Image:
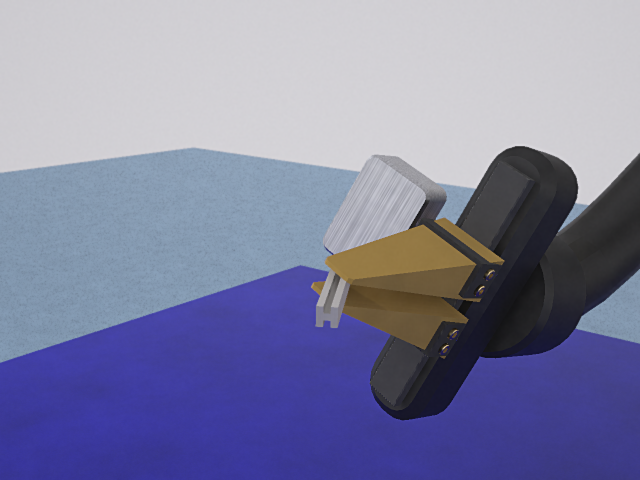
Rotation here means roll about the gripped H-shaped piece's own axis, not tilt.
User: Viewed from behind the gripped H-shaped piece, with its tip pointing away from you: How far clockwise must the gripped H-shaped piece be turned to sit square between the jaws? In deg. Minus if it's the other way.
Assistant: -25.5
